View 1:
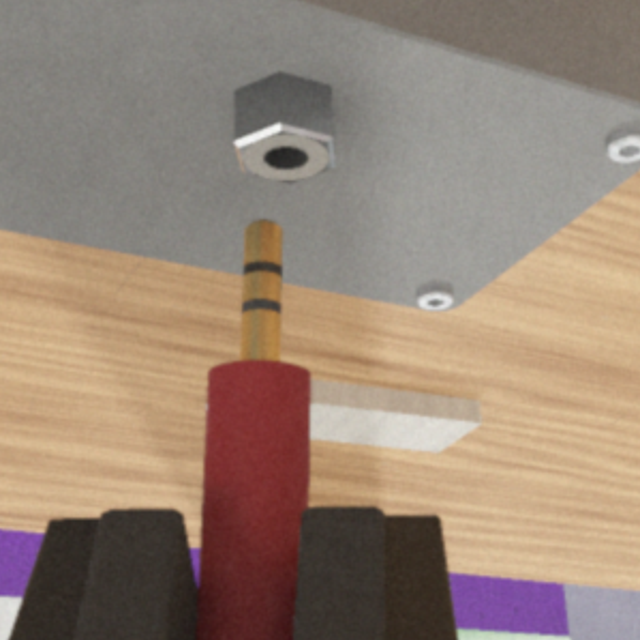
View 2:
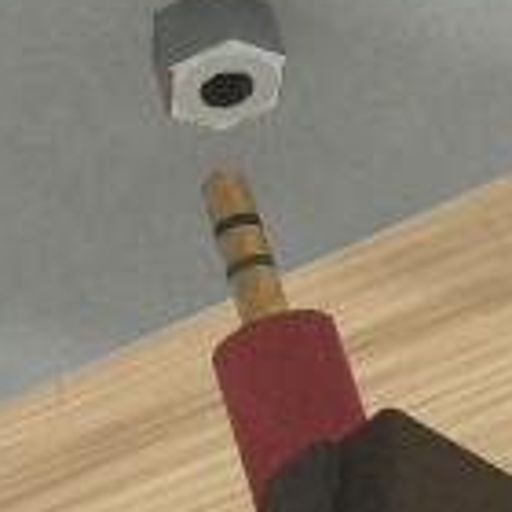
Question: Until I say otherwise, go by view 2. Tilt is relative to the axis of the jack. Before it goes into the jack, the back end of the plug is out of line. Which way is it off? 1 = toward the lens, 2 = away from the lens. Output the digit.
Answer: 2
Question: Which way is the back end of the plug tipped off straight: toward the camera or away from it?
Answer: The back end is tipped away from the camera.
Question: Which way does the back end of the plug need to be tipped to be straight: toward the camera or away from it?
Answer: The back end needs to be tipped toward the camera.
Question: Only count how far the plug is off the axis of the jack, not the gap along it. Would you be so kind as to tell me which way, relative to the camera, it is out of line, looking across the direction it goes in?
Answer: Away from the camera
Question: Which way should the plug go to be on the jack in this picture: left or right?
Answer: right
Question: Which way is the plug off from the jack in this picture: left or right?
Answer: left
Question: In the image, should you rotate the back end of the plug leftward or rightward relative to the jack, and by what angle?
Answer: Leftward, 2°
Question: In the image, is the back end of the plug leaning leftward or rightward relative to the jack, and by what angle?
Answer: Rightward, 2°
